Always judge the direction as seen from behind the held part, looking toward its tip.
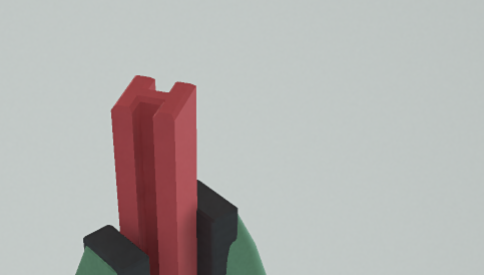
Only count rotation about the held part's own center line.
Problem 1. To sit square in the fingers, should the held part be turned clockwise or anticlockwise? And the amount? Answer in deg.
32° anticlockwise
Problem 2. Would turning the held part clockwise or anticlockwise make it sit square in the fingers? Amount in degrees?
32° anticlockwise
